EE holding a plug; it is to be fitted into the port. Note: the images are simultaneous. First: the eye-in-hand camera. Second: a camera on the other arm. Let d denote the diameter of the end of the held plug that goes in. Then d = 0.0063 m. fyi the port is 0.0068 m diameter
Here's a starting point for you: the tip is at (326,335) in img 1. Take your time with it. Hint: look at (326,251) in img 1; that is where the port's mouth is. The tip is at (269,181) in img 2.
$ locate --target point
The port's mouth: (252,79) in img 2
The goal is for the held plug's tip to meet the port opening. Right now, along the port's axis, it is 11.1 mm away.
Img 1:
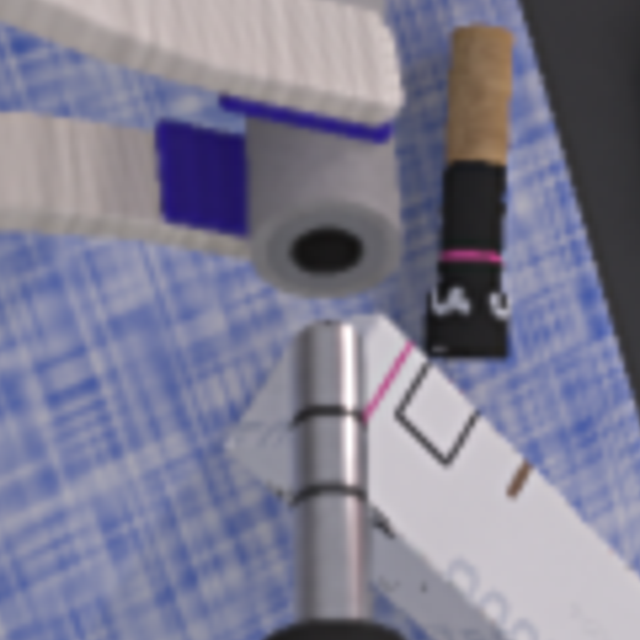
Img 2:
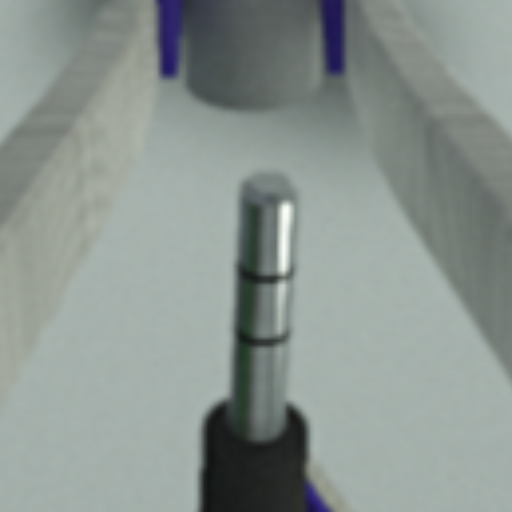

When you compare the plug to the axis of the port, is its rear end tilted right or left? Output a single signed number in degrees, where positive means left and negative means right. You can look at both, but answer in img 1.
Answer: +2
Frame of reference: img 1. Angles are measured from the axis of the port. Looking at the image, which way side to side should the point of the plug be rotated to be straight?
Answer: Left
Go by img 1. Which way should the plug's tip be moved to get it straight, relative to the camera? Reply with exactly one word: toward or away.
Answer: away
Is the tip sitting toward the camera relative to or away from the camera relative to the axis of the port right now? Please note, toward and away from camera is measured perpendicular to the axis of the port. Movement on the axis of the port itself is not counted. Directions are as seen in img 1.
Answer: Toward
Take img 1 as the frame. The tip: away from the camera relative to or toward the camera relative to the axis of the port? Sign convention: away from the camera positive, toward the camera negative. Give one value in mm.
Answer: -2.0
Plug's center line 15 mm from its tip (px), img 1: (330,486)
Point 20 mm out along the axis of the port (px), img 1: (336,433)
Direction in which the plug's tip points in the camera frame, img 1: [-0.03, -0.88, 0.48]
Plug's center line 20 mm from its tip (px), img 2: (260,348)
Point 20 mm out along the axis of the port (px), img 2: (255,251)
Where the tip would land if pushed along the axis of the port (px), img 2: (268,84)
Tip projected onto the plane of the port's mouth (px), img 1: (321,237)
